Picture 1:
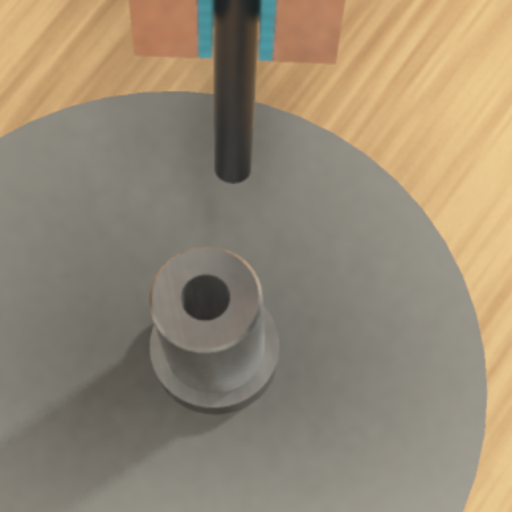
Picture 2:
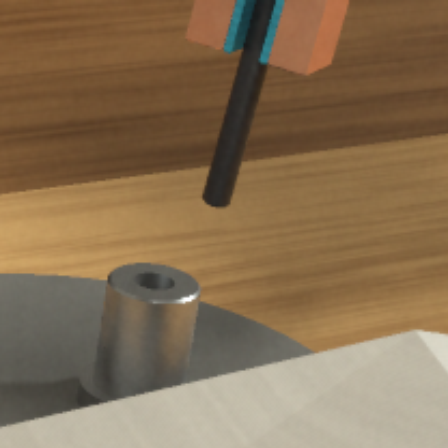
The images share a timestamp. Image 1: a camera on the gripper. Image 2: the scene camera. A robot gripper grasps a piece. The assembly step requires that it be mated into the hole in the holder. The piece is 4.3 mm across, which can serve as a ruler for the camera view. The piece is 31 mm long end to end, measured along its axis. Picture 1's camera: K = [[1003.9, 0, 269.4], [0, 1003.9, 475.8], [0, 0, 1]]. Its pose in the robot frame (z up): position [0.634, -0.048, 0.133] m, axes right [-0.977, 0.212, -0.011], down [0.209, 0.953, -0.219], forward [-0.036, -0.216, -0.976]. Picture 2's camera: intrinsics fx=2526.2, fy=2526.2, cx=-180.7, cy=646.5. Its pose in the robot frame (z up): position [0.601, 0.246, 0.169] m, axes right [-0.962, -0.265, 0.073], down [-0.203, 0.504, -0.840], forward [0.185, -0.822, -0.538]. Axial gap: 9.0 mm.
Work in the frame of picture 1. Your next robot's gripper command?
Tilt the piece's back end 5° to the left and 8° nearer to the camera, pivoting on its bottom. Move the piece 5.1 mm to the left and 11.0 mm nearer to the camera. Then slide it straight in.
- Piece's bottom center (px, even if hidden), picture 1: [232, 171]
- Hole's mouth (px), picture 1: [205, 297]
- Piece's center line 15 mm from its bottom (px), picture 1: [235, 74]
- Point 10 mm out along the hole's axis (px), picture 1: [198, 262]
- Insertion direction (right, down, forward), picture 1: [0.01, 0.22, 0.98]
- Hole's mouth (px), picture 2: [154, 281]
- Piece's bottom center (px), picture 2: [214, 204]
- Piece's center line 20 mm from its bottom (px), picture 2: [251, 71]
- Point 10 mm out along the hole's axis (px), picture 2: [164, 217]
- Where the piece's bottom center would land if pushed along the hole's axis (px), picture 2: [205, 261]
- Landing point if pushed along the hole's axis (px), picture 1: [236, 209]
